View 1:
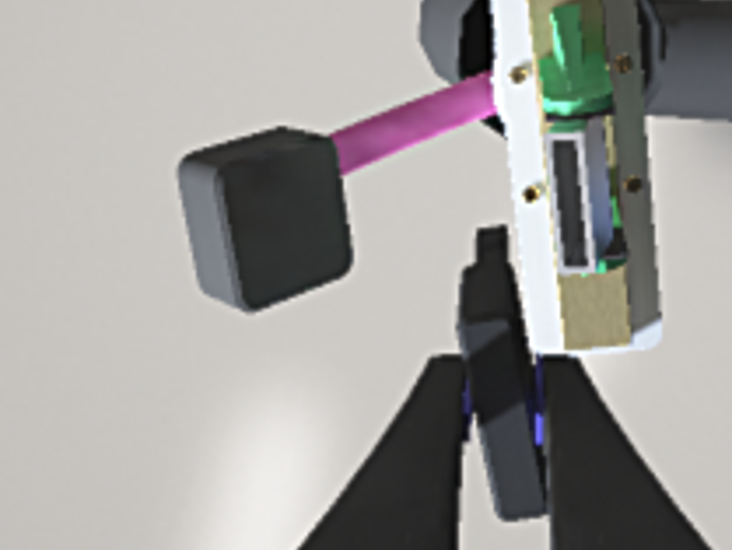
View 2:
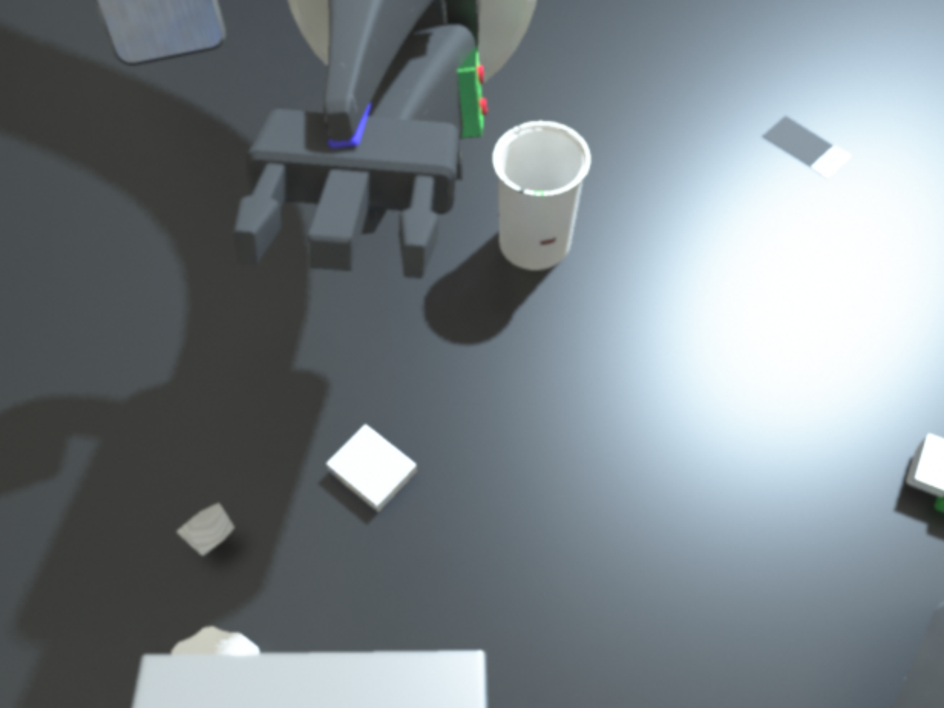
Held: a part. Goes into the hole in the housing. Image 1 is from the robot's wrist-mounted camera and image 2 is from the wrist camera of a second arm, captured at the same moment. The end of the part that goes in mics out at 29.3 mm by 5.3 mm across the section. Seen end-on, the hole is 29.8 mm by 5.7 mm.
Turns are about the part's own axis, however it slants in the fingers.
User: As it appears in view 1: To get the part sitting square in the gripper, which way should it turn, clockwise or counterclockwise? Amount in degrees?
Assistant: Clockwise, 10°

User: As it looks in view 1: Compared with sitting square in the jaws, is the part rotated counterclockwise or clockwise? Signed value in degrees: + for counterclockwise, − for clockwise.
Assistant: 10
